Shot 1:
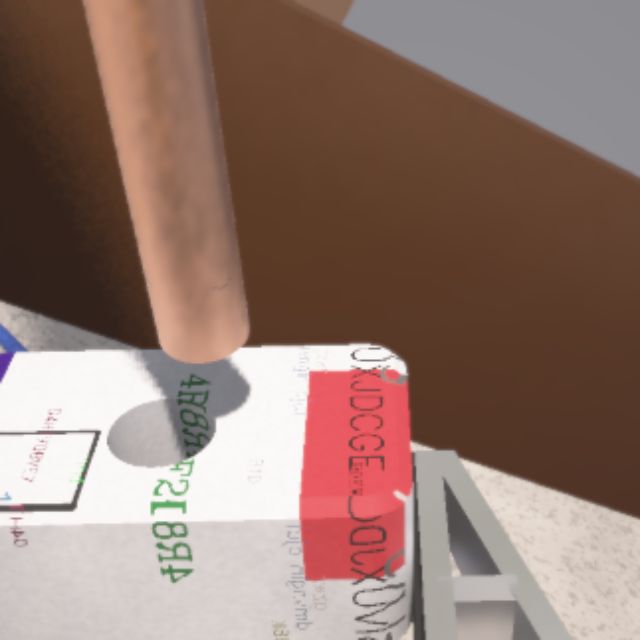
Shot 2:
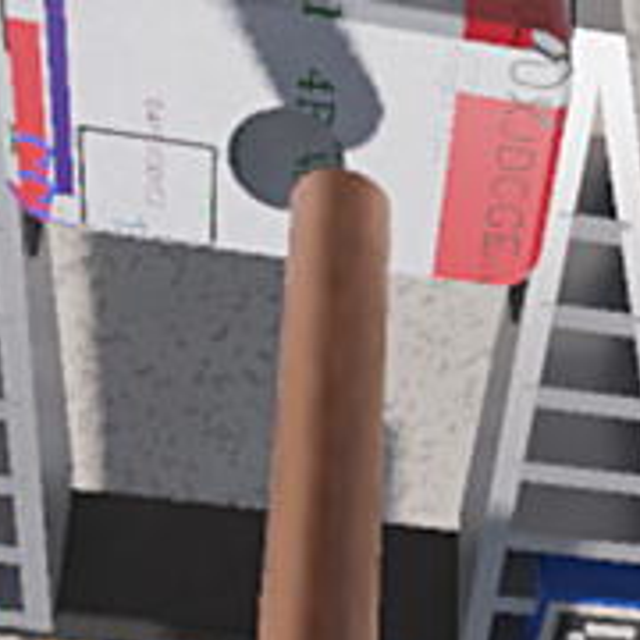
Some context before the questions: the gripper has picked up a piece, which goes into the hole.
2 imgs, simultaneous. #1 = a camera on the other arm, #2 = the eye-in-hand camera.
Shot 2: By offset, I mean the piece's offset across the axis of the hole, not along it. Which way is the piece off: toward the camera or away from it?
Toward the camera, 2.8 mm.

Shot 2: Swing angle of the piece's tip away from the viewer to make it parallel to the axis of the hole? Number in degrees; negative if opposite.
7.5

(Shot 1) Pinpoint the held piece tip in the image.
(204, 332)

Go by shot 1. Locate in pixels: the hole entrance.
(162, 431)

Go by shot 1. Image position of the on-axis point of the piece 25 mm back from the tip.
(160, 91)

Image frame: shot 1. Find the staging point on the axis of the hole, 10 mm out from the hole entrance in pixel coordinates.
(146, 347)

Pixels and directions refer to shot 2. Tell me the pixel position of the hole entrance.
(286, 161)

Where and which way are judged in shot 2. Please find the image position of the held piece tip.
(341, 207)

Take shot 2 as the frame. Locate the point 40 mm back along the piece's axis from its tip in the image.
(320, 591)

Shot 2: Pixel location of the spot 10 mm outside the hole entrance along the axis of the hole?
(281, 230)

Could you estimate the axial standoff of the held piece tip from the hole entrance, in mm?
9.6 mm

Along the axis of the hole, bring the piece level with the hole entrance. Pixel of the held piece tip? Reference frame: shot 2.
(344, 141)

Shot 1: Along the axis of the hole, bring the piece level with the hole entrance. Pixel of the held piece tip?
(216, 411)
